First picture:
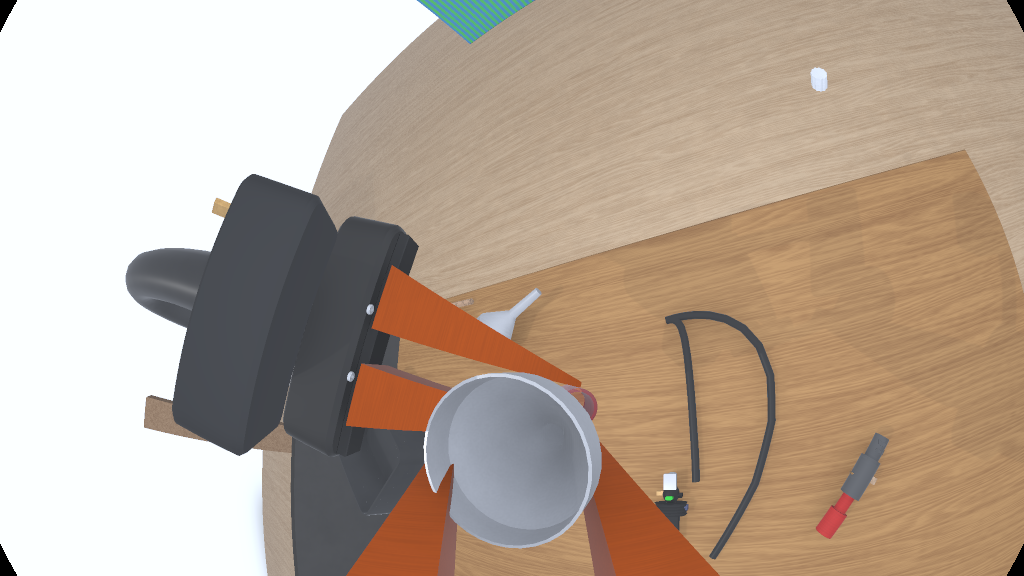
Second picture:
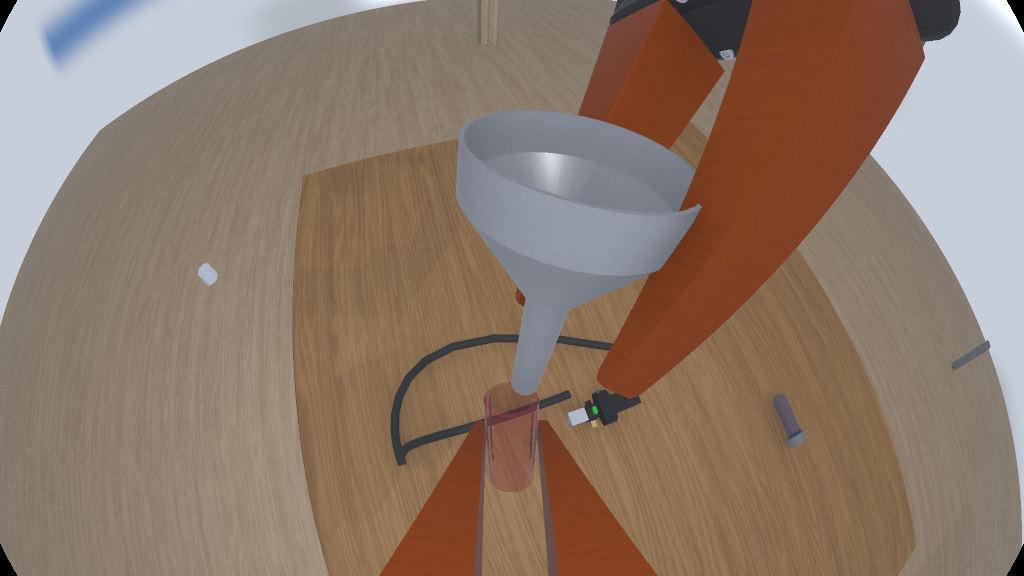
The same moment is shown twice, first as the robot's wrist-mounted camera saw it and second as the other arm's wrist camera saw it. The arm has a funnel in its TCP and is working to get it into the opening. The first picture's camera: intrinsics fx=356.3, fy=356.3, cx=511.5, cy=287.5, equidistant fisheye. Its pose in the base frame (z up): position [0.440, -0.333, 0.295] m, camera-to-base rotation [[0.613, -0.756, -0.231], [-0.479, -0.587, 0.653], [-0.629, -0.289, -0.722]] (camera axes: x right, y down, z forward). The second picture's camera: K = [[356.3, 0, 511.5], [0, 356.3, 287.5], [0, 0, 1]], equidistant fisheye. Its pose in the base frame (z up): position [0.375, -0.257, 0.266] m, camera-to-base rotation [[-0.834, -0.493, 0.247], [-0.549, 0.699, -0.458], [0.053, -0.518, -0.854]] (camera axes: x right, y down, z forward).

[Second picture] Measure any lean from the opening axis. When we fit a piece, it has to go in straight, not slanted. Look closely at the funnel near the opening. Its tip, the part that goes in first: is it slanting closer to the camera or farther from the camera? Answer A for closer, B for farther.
B
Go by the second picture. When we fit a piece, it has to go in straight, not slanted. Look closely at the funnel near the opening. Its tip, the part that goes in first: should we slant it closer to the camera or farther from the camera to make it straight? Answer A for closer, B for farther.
A
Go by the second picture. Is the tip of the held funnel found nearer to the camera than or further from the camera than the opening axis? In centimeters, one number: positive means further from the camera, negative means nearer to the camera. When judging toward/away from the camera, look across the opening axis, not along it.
0.18
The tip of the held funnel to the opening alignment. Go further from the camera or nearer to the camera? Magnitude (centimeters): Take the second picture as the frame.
Nearer, 0.18 cm
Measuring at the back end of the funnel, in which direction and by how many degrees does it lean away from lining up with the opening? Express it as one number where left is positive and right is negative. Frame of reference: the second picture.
-7°
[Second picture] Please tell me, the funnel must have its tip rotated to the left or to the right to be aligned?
To the right.
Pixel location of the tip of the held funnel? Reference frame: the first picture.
(580, 419)
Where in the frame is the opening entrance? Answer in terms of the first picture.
(577, 407)
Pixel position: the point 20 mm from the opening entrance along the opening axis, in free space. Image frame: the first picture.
(584, 413)
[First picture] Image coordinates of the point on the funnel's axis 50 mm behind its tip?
(536, 444)
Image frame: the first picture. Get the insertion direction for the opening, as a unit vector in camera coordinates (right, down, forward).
[0.05, 0.23, 0.97]
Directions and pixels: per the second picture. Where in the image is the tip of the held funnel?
(524, 383)
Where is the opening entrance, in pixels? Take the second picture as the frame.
(511, 397)
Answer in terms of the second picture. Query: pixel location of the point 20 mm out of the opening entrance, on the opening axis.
(511, 343)
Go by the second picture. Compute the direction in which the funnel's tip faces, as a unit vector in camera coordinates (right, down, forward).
[-0.12, 0.72, 0.68]
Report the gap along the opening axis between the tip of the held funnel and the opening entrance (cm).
0.44 cm
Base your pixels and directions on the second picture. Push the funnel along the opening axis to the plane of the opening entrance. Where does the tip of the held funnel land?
(524, 394)
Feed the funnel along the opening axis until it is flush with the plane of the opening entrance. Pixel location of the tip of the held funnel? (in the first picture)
(579, 417)
